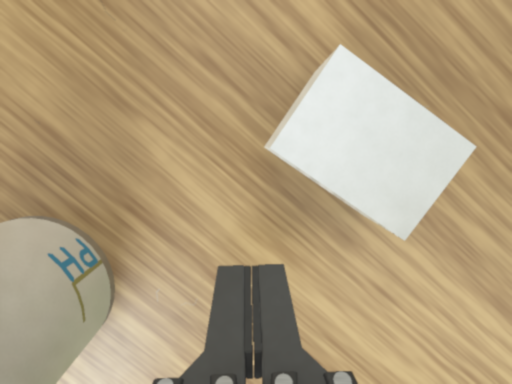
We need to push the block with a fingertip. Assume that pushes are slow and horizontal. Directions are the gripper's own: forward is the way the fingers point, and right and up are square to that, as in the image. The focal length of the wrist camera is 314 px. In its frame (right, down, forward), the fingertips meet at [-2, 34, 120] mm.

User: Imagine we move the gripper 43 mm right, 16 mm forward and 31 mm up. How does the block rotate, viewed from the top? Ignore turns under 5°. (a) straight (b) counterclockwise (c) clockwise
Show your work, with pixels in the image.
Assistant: The push goes from [251, 279] to [364, 186].
In the image, it goes mostly right.
The center of mass is at [354, 146]. Projected to the push's height, it's at [361, 147].
The push's line passes below the center of mass.
Pushing right, below the center of mass, turns it counterclockwise.
Answer: b
